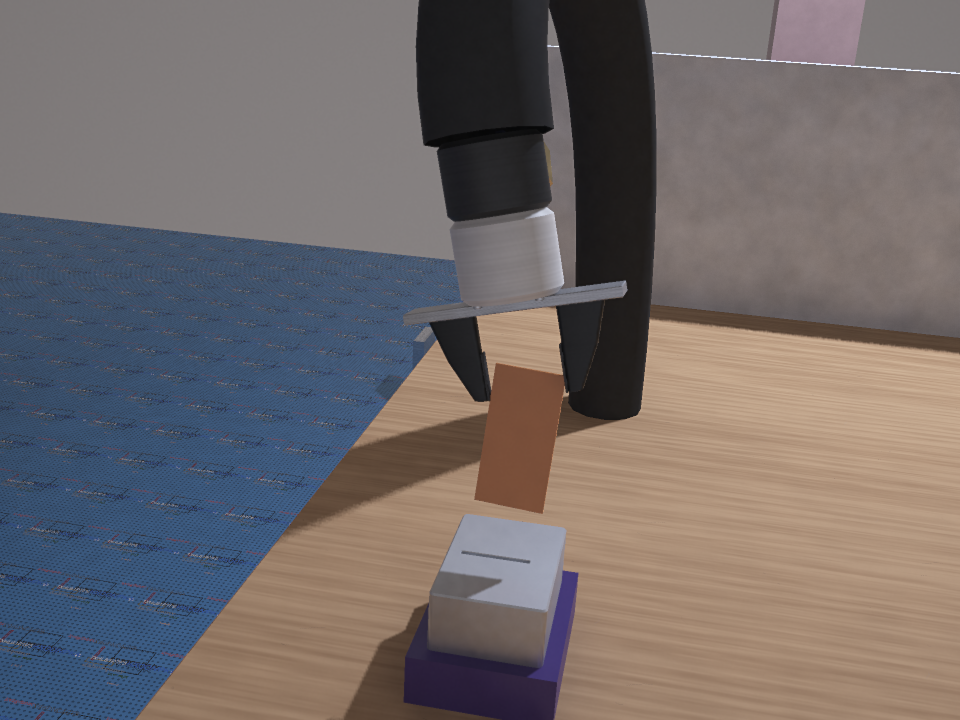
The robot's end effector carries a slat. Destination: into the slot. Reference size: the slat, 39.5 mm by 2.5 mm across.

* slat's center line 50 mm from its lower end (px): x=522, y=420
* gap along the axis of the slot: 32.1 mm
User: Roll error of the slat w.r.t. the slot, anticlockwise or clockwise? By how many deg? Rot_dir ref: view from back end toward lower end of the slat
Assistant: clockwise, 1°
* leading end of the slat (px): x=508, y=506
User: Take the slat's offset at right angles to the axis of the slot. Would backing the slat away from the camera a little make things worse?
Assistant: Yes
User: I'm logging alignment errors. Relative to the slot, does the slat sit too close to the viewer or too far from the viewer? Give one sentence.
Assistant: It sits too far from the viewer.
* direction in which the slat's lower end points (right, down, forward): [-0.15, 0.97, 0.17]
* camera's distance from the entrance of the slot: 60.0 cm
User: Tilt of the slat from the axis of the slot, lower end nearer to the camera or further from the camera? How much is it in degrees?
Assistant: nearer, 10°
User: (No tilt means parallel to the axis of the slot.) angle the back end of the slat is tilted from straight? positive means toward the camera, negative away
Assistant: -10°
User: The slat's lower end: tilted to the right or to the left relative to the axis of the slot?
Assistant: left
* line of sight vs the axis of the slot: 59°
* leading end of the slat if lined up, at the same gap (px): x=498, y=507
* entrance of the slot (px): x=495, y=556
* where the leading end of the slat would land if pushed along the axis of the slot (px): x=504, y=556
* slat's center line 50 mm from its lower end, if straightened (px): x=514, y=425
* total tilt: 11°
